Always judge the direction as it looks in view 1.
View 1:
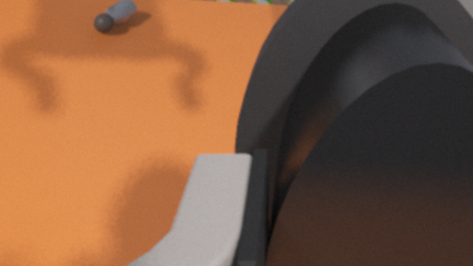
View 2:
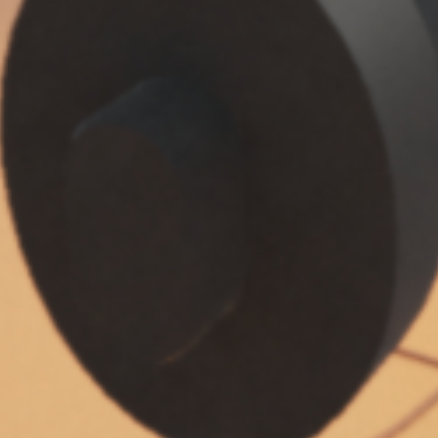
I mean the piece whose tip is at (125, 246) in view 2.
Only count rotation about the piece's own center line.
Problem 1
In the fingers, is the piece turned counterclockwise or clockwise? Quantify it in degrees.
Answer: clockwise, 18°
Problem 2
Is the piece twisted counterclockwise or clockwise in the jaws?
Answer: clockwise
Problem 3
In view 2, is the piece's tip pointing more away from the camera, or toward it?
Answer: toward
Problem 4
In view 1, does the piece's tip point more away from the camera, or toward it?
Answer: away
